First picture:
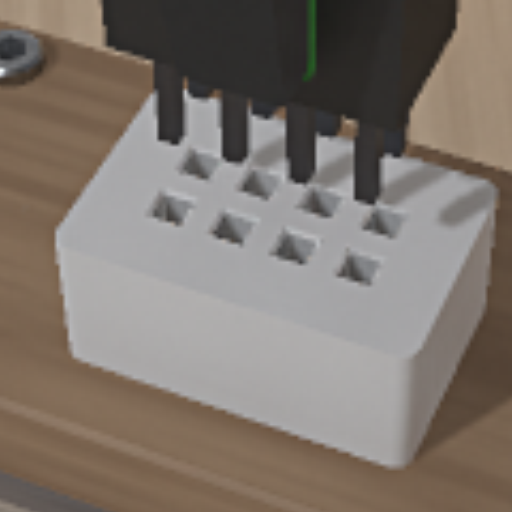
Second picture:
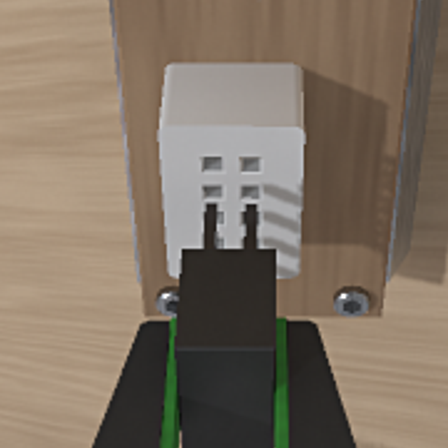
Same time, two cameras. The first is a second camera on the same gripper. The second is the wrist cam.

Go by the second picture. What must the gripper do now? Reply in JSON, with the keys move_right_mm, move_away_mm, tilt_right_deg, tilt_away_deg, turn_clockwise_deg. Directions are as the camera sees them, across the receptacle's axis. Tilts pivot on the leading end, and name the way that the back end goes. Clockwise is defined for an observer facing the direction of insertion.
{"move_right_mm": -0.1, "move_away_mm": -0.4, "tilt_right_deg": 0, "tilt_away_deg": 0, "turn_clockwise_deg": 0}
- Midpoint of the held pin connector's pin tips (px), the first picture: (282, 142)
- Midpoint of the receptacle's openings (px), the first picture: (278, 213)
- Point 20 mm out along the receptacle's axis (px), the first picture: (276, 9)
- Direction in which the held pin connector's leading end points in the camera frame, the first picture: [0.00, 0.66, 0.75]
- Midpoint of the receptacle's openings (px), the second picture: (232, 206)
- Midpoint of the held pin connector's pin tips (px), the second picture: (232, 248)
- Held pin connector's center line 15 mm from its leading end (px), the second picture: (229, 339)
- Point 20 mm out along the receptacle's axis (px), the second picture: (228, 321)
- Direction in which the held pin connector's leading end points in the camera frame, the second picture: [-0.02, -0.64, 0.77]
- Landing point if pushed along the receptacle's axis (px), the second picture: (233, 208)
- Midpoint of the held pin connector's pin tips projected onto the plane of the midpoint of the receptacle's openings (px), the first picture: (283, 213)
